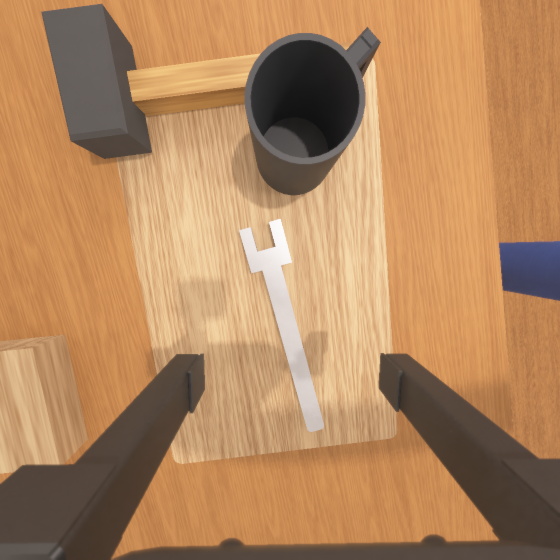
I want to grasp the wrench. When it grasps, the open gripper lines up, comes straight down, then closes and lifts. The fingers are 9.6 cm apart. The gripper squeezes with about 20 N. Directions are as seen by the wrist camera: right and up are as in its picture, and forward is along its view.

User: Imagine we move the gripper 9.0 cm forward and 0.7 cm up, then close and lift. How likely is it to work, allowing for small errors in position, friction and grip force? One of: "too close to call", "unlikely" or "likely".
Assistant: unlikely

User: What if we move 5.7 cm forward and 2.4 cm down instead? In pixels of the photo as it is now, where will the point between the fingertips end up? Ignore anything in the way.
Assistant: [288, 374]

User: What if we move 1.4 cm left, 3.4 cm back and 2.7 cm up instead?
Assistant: [261, 334]

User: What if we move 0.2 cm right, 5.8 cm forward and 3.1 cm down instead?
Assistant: [291, 383]

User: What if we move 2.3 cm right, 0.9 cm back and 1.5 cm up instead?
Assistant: [338, 348]
